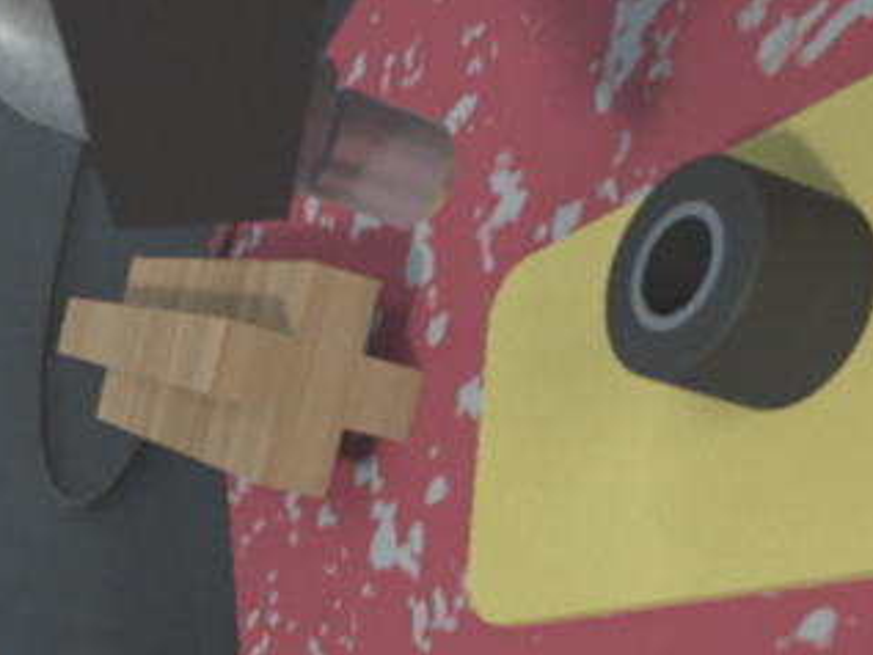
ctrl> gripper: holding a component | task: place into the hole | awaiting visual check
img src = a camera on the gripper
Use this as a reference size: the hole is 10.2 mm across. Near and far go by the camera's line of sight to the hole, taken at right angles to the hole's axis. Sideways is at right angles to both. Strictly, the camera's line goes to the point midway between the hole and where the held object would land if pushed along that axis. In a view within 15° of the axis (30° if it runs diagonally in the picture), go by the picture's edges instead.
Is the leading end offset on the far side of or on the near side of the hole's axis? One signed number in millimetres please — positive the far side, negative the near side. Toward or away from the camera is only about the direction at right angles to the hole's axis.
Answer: 4
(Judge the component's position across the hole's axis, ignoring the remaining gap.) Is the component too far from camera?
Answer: Yes
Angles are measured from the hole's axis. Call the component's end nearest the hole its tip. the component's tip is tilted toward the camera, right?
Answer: yes
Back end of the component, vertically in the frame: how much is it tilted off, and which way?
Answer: 2°, up
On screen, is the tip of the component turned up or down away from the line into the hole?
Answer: down
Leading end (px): (435, 181)
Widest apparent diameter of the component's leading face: 79 px
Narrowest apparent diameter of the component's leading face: 32 px
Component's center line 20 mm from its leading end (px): (241, 109)
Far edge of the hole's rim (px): (647, 256)
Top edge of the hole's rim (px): (697, 215)
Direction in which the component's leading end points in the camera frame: [0.90, 0.21, 0.38]
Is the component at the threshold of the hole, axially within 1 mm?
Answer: No
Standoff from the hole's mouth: 26 mm
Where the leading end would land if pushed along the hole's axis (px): (657, 256)
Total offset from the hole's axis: 4 mm
